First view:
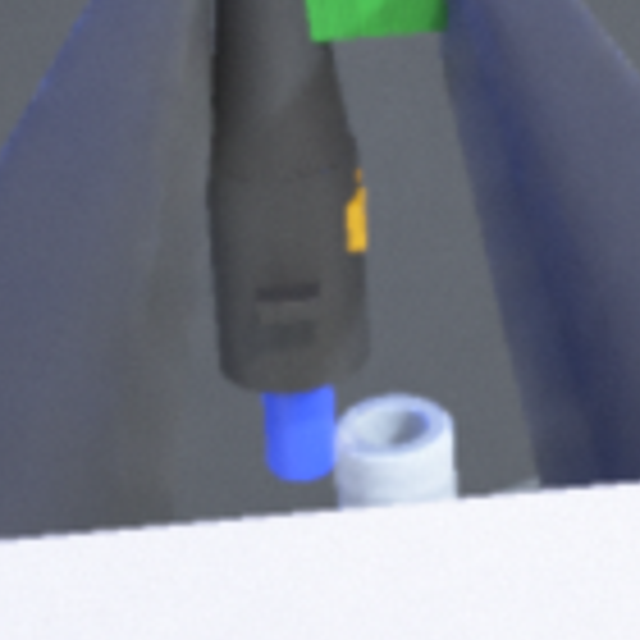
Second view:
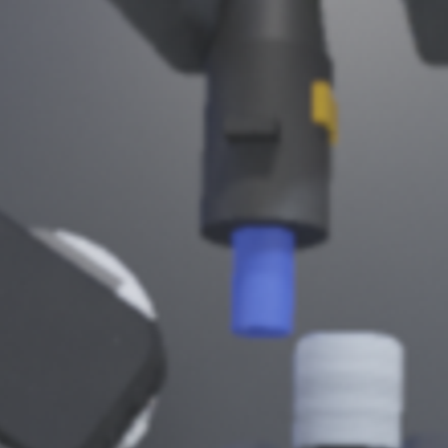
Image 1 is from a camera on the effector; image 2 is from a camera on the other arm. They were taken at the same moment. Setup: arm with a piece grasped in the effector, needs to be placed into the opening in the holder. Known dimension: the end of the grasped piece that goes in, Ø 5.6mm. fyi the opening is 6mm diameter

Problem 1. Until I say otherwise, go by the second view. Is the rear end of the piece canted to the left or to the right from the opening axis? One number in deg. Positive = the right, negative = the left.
0

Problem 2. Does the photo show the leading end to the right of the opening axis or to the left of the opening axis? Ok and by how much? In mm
8.3 mm left

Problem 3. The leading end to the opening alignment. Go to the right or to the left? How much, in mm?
8.3 mm right

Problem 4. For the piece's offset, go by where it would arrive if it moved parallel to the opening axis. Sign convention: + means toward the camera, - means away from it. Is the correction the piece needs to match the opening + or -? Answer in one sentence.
The correction is -.

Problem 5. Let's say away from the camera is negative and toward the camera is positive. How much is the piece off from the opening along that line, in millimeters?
+3.2 mm
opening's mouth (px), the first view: (392, 424)
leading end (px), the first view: (302, 461)
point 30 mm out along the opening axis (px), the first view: (370, 86)
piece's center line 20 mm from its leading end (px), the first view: (286, 231)
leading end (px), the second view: (261, 332)
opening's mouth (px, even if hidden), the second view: (348, 342)
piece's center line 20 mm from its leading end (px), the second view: (268, 130)
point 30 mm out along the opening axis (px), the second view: (354, 50)
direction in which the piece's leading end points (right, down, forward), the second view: [0.00, 0.97, -0.26]
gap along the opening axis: 0.2 mm
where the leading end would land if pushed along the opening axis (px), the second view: (261, 334)
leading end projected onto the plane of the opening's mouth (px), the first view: (303, 463)

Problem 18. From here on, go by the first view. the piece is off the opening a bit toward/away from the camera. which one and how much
toward, 4.5 mm
